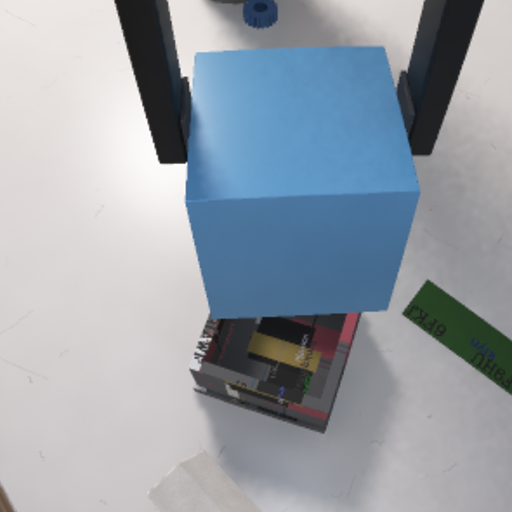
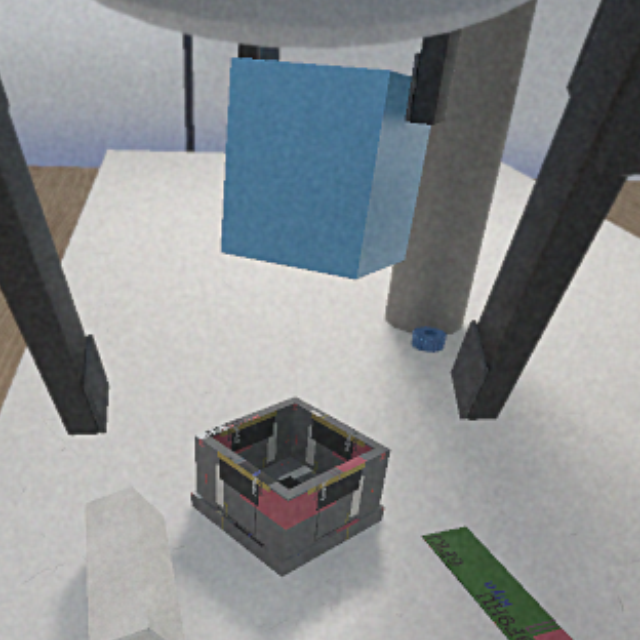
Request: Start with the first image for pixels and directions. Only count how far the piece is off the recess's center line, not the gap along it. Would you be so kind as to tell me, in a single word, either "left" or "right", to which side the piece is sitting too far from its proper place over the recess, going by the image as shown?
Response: right

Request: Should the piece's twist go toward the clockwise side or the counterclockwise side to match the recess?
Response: clockwise

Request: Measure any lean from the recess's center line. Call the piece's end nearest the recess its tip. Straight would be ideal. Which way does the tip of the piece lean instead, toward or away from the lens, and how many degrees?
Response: Toward the lens, 7°

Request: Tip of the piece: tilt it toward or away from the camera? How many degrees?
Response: Away, 7°
